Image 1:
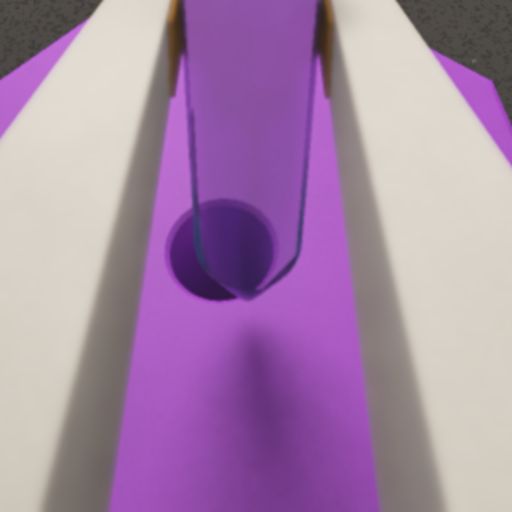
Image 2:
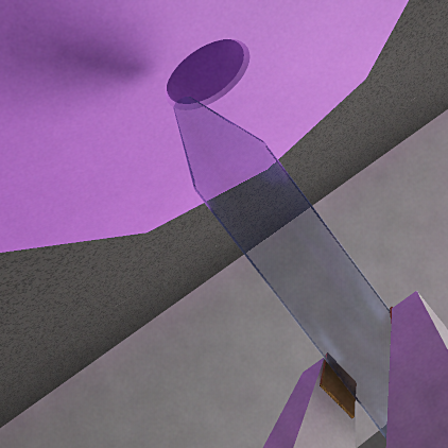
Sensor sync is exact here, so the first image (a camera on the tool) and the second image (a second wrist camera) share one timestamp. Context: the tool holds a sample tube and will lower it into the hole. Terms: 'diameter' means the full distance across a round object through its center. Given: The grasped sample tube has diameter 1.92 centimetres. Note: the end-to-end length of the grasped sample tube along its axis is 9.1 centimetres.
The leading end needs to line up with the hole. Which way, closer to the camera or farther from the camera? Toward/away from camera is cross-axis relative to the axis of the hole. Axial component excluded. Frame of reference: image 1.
Farther
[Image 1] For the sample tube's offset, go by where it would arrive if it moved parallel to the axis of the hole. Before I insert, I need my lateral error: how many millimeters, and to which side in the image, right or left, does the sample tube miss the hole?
5 mm, right
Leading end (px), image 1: (247, 289)
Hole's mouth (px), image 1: (222, 248)
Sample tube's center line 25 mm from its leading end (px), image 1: (248, 213)
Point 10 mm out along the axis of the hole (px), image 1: (221, 220)
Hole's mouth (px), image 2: (209, 76)
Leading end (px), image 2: (183, 103)
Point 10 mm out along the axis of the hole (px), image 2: (234, 110)
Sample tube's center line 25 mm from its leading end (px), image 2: (251, 194)
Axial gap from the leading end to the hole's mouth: 7 mm
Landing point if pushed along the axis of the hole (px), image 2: (162, 76)
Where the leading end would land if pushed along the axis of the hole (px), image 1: (247, 308)
